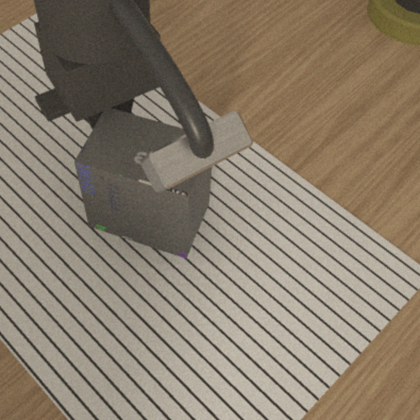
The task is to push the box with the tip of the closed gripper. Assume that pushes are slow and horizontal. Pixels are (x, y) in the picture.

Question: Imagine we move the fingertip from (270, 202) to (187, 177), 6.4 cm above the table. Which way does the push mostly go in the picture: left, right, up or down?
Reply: left

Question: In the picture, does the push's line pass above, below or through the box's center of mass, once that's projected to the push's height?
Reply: Through it

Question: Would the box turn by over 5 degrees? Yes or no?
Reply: No
